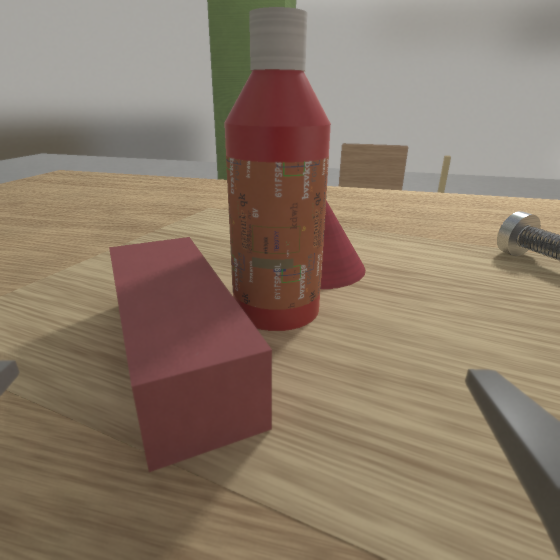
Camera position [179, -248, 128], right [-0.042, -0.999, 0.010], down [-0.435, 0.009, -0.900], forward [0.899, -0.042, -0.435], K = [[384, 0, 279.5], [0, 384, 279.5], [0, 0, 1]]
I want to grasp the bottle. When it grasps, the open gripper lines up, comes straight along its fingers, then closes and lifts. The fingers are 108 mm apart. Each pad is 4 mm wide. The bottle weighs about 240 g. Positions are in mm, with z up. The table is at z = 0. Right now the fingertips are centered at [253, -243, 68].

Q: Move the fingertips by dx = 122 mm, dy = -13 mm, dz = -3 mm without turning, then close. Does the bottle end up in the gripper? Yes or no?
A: No
